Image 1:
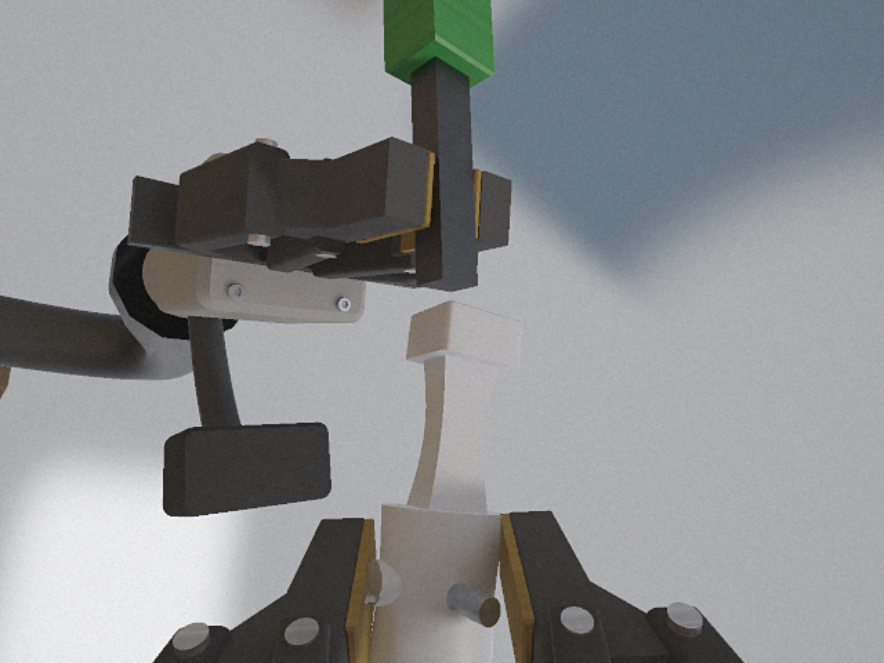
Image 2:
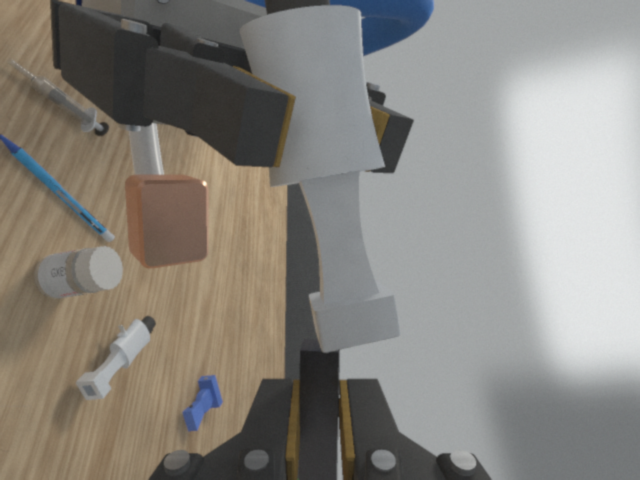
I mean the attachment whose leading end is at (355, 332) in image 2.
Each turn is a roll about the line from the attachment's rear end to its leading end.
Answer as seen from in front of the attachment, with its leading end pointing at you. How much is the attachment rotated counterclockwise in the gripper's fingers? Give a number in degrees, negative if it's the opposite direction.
32
